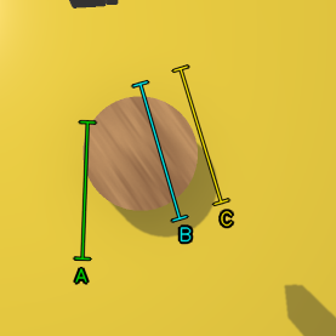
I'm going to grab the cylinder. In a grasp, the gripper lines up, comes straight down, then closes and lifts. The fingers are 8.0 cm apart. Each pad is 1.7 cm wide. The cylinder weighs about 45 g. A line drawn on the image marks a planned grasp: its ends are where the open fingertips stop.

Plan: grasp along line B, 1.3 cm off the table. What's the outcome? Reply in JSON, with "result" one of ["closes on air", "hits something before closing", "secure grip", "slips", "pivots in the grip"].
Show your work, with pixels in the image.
Open fingertips: (140, 84) and (179, 218)
Way in: clear.
The fingers overlap it by 1.2 cm from their tips.
Width at the pads: 6.0 cm
Once gripped, the pads press on it about 5° from head-on.
Weight: about 45 g
Center of mass: (138, 154), 1.2 cm horizontally from the middle of where it's gripped
The pads can hold that.
Answer: {"result": "secure grip"}
